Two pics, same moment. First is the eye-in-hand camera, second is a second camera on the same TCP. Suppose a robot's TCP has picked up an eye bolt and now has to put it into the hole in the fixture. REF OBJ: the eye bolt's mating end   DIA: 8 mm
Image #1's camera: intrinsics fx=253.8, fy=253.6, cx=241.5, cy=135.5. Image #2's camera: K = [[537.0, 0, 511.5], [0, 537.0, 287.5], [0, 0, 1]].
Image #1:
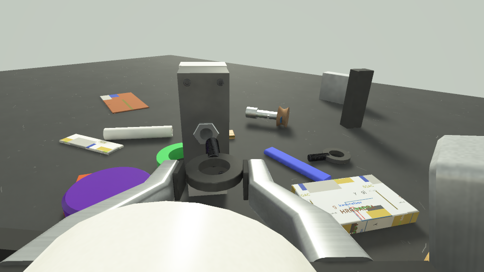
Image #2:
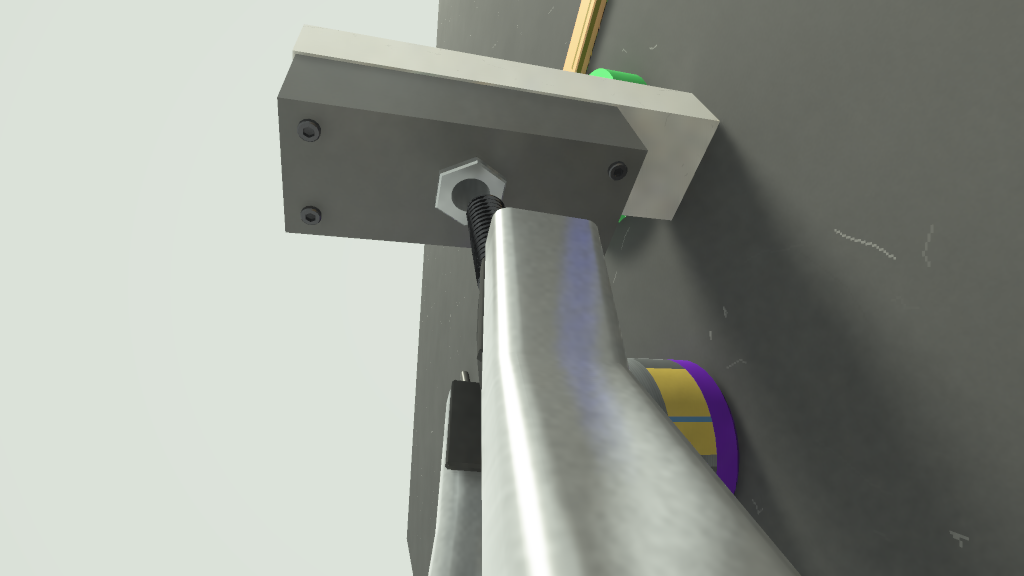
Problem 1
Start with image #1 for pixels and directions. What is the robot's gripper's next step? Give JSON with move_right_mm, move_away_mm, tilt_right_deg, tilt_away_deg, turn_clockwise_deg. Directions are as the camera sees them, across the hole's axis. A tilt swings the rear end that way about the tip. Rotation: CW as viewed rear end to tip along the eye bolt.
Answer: {"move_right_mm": -3.2, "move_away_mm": -1.5, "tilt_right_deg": 0, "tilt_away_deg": 0, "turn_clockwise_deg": 0}
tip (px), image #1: (211, 142)
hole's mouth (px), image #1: (206, 134)
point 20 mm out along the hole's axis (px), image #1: (206, 148)
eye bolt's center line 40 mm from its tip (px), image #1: (215, 179)
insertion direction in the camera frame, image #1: [-0.15, -0.41, 0.90]
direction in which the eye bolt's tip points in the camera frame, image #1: [-0.15, -0.41, 0.90]
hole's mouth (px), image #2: (470, 195)
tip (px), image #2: (485, 210)
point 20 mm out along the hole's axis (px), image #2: (480, 251)
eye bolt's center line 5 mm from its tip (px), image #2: (488, 224)
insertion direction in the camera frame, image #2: [-0.15, -0.66, 0.73]
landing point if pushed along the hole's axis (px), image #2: (479, 183)
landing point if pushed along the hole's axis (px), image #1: (211, 136)
